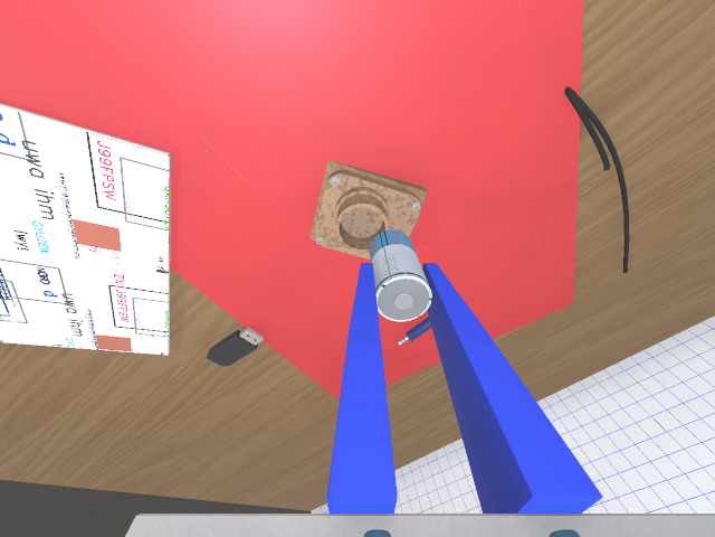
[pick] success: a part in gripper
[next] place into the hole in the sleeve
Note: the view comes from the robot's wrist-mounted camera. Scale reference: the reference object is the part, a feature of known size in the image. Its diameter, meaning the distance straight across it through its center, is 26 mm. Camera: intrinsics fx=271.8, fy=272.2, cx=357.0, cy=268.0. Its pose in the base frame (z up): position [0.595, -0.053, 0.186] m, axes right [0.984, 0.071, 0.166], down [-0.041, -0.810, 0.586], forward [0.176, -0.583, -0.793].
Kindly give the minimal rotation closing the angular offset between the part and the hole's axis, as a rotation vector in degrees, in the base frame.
[2, 0, 0]
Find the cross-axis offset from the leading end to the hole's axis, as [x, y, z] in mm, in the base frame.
[-17.9, 11.1, -3.6]
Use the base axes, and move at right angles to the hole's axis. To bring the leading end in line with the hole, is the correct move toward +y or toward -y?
+y
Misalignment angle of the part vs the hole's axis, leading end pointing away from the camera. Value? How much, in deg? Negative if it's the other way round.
2
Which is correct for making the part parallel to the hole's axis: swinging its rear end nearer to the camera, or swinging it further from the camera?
further
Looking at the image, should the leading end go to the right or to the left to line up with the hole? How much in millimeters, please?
15.4 mm left
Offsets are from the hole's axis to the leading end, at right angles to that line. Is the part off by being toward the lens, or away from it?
Away from the lens, 14.9 mm.
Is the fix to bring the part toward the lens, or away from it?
Toward the lens, 14.9 mm.
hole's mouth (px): x=362, y=229
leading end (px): x=390, y=249
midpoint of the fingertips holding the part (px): x=397, y=273
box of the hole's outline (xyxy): [339, 207, 385, 249]
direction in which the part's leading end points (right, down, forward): [-0.01, -0.52, 0.85]
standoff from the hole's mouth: 1.8 mm
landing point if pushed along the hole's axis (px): x=390, y=248
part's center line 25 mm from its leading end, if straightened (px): x=395, y=272
